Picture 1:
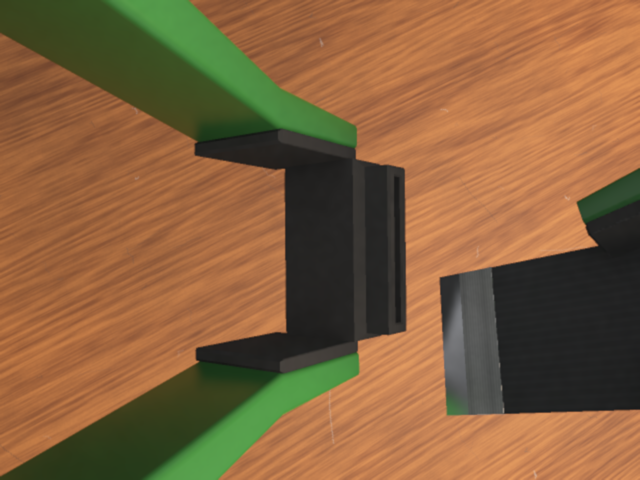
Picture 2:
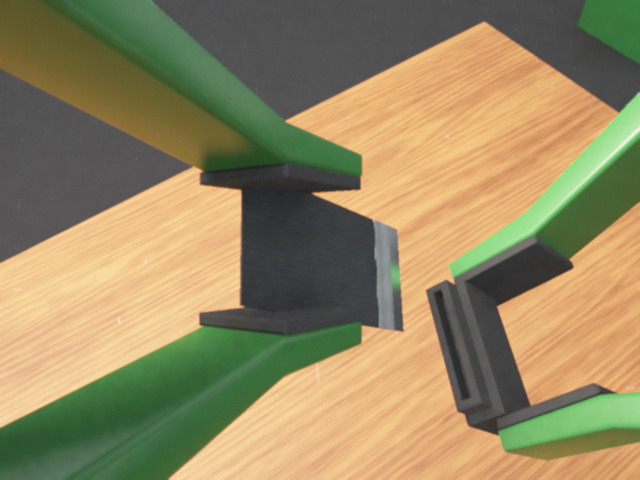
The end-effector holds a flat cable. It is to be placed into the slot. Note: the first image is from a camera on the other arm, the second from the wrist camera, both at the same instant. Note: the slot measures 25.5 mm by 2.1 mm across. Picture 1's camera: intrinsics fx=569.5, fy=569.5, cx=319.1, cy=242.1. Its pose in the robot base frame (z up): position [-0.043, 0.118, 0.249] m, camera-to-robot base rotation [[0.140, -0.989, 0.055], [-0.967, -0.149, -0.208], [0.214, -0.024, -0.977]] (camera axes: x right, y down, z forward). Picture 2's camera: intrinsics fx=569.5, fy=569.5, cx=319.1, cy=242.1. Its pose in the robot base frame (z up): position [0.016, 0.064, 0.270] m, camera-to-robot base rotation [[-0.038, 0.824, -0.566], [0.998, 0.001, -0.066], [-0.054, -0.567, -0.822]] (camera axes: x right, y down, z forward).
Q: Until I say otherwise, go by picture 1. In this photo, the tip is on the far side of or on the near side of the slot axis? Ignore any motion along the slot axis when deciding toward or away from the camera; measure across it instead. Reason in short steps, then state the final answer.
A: Picture 1: tip at x=444, y=343, slot at x=398, y=249
Picture 2: tip at x=399, y=279, slot at x=450, y=341
Let g be the gap along the axis, d the offset away from picture 1's camera, and s the offset downward in picture 1
s ≈ 16.0 mm
In picture 1 it looks 7.7 mm out along the axis: 0.86 g + 0.51 d - 0.05 s = 7.7
In picture 2 it looks -7.6 mm across the axis (down is positive): 0.64 d - 0.77 s = -7.6
Solving: g = 5.5 mm, d = 7.4 mm
Answer: far side

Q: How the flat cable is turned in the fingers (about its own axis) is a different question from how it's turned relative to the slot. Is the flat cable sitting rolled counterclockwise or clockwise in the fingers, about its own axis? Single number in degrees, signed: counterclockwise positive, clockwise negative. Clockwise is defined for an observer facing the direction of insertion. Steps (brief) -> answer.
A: Across its tip, its midline runs from x=440, y=279 to x=447, y=414
Square in the fingers, that would run from x=446, y=283 to x=441, y=412
So it's rolled about 11° counterclockwise
Answer: 11

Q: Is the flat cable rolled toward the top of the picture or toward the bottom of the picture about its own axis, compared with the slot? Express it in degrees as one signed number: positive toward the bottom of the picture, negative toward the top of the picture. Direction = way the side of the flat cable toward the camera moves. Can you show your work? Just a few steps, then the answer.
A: Across its tip, its midline runs from x=440, y=279 to x=447, y=414
Matched to the slot, that would run from x=430, y=277 to x=457, y=412
So it's rolled about 17° toward the top of the picture
Answer: -17

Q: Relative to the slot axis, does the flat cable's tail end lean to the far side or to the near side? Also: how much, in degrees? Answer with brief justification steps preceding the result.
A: If it were straight, the flat cable would be seen about 64° from end-on
It's seen about 62° from end-on
Its tail end leans 64 - 62 = 2° to the near side, so its tip points to the far side
Answer: near side, 2 degrees

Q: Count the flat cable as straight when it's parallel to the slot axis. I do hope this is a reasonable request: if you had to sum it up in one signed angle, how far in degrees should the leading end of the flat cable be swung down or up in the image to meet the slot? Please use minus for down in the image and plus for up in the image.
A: +11°

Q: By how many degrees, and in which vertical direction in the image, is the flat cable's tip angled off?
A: 11° down
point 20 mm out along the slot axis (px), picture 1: x=512, y=248
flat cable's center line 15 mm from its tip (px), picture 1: x=527, y=333
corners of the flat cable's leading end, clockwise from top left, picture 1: x=439, y=278, x=441, y=279, x=449, y=414, x=446, y=414
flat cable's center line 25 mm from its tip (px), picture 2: x=334, y=260
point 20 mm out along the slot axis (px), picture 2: x=397, y=315
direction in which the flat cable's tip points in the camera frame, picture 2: [0.62, 0.20, 0.76]
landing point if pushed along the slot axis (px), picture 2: x=412, y=287
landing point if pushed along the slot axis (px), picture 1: x=416, y=341

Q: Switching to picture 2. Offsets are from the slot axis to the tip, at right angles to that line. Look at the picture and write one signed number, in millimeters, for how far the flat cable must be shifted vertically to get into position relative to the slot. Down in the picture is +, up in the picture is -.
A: +6.8 mm

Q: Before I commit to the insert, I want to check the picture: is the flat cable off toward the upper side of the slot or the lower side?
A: It's off toward the upper side in the picture.

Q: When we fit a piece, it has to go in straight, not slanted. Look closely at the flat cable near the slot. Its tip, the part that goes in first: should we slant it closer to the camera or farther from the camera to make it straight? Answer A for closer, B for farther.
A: A

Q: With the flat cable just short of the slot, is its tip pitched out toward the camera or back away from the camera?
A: Back away from the camera

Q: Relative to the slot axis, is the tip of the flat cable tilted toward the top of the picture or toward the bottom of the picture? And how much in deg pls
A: up, 7 degrees

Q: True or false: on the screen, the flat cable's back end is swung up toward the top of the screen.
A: False
